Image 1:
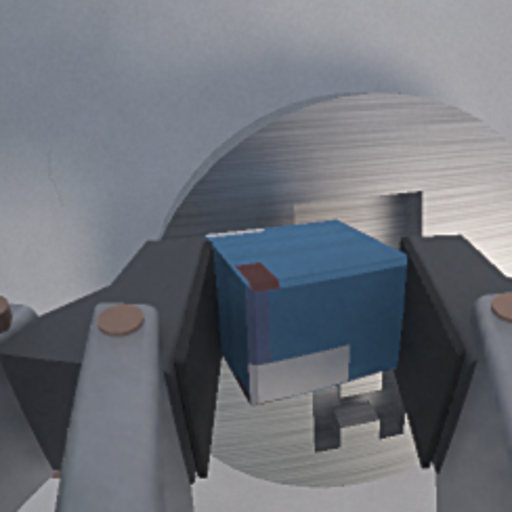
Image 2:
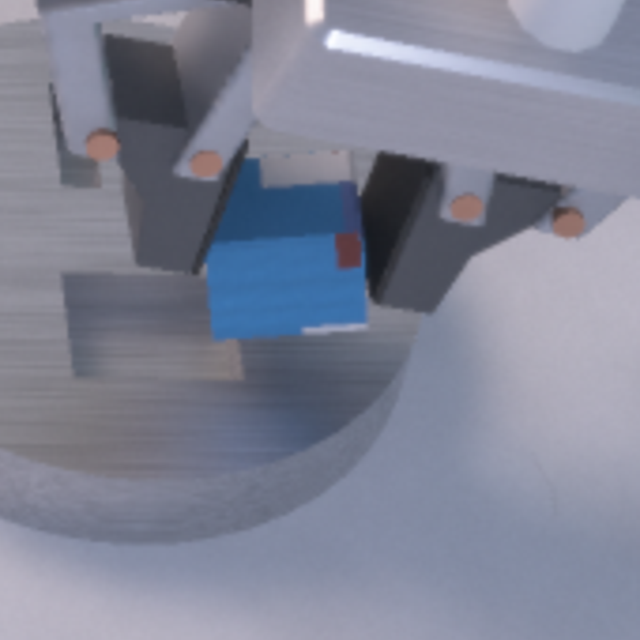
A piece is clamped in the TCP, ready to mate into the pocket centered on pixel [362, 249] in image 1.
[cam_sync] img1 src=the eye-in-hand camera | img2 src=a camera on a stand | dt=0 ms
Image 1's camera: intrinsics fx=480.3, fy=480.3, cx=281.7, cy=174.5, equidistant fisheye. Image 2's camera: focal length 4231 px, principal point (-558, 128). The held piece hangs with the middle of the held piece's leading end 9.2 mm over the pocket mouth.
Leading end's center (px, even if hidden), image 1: (273, 276)
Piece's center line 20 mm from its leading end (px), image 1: (328, 329)
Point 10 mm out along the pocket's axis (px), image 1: (380, 268)
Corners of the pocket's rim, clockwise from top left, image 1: (293, 204), (422, 190), (420, 287), (299, 307)
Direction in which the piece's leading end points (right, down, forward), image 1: [-0.37, -0.16, 0.91]
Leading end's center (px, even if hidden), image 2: (285, 293)
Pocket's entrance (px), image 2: (151, 326)
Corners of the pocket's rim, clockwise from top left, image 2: (60, 272), (227, 276), (244, 381), (73, 377)
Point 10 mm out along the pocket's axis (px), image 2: (161, 283)
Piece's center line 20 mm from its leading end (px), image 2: (279, 204)
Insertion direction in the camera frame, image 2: [-0.03, 0.67, 0.74]
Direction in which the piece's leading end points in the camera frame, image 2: [0.18, 0.67, 0.72]
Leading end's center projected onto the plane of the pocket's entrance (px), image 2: (274, 333)
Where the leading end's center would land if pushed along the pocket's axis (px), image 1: (265, 257)
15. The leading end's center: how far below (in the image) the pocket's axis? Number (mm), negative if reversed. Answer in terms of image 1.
0.3
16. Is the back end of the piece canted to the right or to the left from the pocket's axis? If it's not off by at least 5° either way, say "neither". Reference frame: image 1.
Right
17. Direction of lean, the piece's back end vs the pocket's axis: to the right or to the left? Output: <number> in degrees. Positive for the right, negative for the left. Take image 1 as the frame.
12
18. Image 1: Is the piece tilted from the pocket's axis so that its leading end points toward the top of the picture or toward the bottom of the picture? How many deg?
0°
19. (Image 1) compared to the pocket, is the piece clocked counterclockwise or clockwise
clockwise
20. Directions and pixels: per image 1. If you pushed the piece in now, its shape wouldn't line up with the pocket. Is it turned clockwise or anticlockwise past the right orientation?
It's turned clockwise past it.
